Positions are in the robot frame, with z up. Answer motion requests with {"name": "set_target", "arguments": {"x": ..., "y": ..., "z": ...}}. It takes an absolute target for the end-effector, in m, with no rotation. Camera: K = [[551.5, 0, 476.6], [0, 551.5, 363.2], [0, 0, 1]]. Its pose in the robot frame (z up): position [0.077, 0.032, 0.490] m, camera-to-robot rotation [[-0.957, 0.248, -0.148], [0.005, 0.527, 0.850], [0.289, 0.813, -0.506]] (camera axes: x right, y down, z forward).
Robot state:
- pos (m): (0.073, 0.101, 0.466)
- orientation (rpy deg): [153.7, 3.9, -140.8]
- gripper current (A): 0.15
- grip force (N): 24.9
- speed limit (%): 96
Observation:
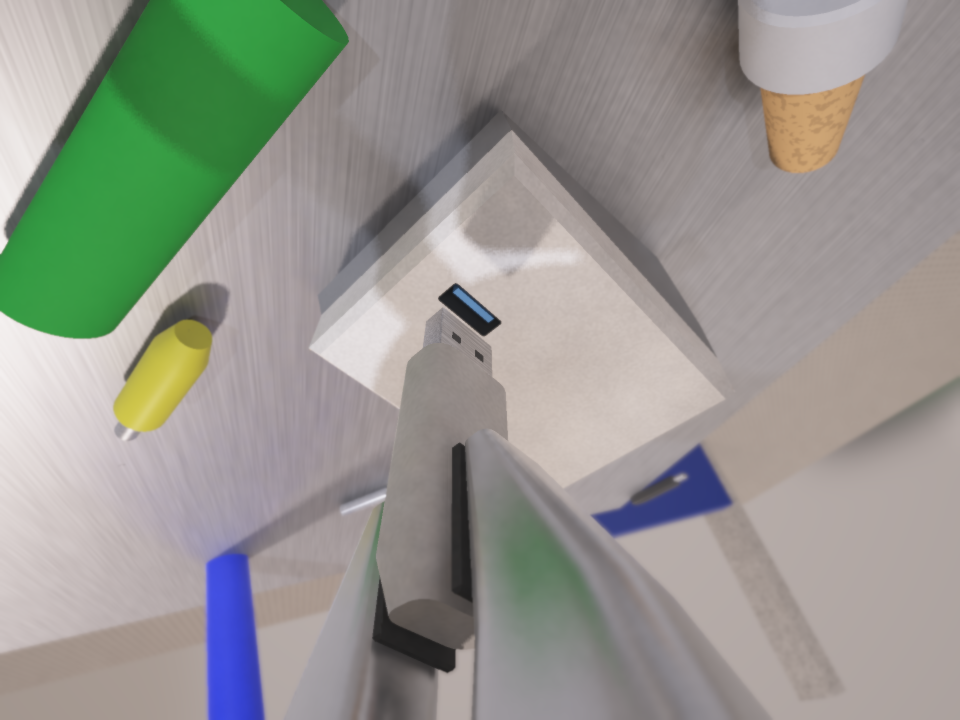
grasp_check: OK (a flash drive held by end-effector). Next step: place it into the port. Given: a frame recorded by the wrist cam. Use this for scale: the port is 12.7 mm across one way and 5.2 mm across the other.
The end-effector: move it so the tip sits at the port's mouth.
{"name": "set_target", "arguments": {"x": 0.069, "y": 0.106, "z": 0.458}}

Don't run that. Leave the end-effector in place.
{"name": "set_target", "arguments": {"x": 0.073, "y": 0.101, "z": 0.466}}
